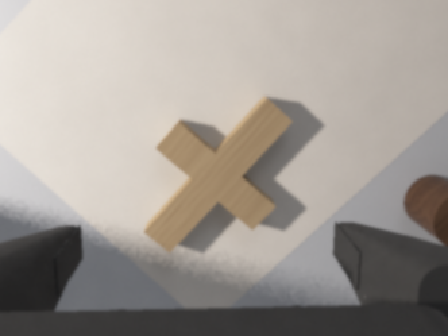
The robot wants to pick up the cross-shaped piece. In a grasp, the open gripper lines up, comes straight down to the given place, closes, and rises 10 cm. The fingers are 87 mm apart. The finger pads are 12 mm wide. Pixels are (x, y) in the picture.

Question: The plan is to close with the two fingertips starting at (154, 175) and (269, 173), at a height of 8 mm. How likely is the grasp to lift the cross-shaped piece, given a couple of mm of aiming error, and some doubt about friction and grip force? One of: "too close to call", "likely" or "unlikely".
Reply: likely
